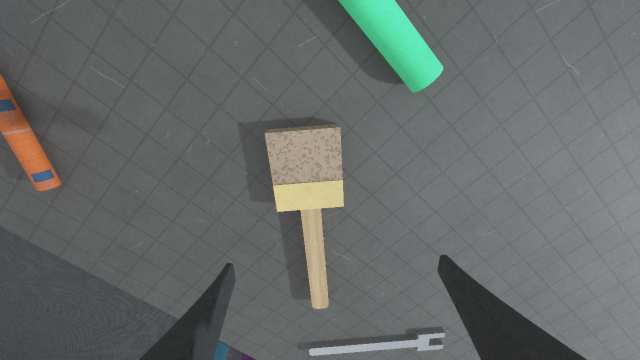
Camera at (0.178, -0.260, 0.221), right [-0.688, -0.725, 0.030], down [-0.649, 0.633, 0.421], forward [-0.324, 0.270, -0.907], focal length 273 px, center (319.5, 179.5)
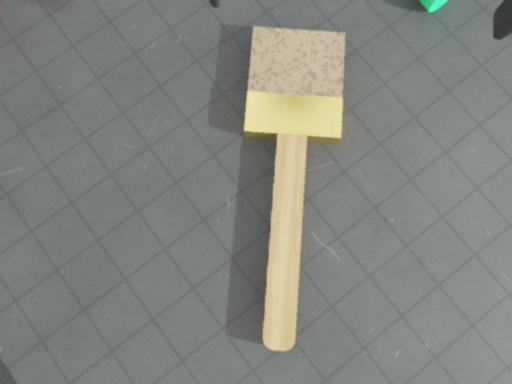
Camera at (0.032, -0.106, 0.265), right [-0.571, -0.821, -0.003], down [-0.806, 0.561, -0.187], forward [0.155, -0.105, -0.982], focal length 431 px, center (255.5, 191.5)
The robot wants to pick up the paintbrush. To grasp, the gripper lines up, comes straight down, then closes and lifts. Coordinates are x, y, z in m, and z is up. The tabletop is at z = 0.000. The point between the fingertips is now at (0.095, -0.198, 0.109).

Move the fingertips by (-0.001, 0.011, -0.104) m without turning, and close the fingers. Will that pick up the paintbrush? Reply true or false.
true
